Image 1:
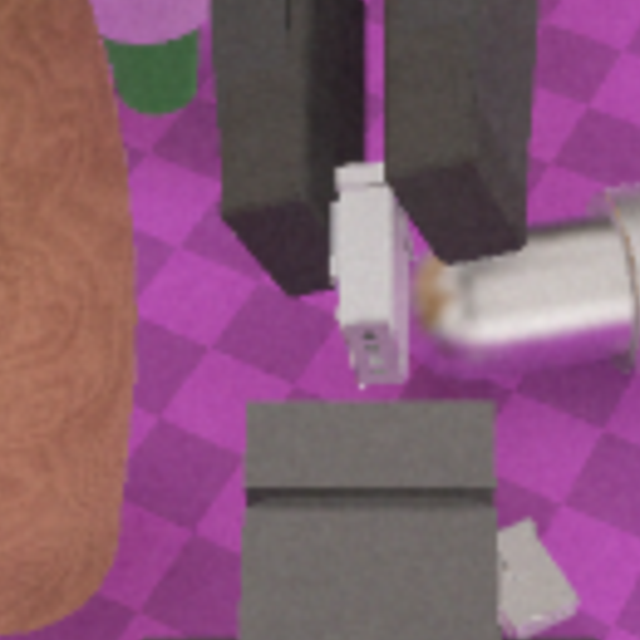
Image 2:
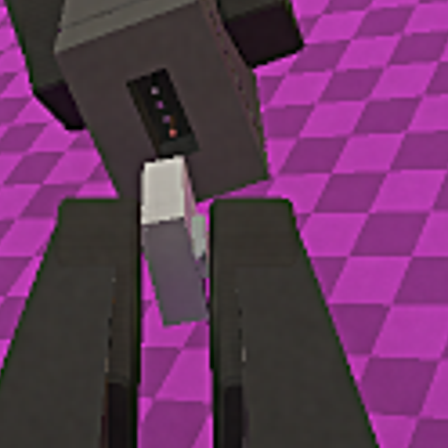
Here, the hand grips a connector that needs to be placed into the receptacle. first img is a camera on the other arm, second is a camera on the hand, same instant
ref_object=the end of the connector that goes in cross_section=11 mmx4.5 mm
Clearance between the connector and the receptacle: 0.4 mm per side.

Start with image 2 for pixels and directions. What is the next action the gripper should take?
Roll the connector 8.6° anticlockwise, as seen from its rear end. Shift the connector 1.4 mm to the left and 4.4 mm toward the viewer. Then guide it straight in.
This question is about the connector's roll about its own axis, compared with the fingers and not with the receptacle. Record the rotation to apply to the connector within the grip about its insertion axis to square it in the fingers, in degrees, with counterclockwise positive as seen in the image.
-12.8°
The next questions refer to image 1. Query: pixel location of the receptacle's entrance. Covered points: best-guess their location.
(370, 472)
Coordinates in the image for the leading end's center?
(374, 354)
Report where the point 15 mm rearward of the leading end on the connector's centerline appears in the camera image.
(375, 210)
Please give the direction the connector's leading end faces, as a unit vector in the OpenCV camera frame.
[-0.01, 0.89, -0.46]
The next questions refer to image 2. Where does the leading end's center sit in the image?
(174, 201)
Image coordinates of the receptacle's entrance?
(163, 117)
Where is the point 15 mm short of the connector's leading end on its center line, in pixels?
(173, 270)
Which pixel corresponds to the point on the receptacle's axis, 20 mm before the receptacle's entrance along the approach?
(161, 191)
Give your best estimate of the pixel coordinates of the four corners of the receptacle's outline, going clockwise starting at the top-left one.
(125, 82), (165, 67), (201, 150), (161, 164)
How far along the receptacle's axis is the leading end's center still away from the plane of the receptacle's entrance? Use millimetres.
13.6 mm
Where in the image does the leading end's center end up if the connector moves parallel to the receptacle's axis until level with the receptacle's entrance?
(174, 150)
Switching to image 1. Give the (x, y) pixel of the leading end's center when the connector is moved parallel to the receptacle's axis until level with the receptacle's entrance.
(374, 497)
